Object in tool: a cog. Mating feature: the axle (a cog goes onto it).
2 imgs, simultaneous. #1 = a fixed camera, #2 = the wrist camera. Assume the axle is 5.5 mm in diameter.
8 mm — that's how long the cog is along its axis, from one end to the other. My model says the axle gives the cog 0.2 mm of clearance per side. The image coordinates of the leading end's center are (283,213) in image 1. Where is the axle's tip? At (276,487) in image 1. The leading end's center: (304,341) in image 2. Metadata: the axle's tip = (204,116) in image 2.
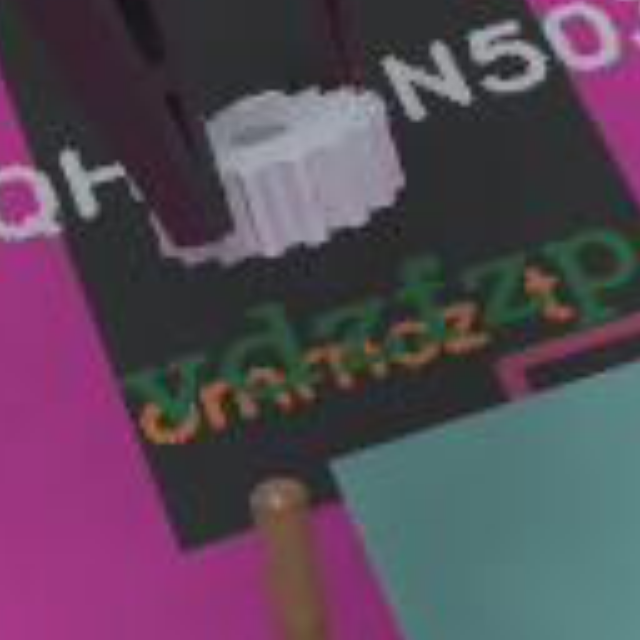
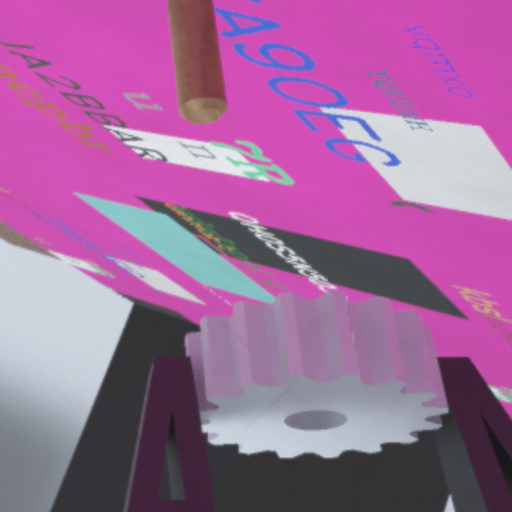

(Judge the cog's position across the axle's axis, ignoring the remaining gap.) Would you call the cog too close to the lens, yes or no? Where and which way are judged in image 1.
No
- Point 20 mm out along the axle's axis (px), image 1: (241,294)
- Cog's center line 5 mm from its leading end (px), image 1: (267,164)
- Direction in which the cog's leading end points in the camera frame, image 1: [0.21, 0.87, 0.44]
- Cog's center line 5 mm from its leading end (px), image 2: (311,390)
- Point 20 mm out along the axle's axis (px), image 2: (225,287)
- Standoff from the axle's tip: 25 mm
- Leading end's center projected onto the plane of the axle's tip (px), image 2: (269,122)
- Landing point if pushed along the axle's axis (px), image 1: (325,454)
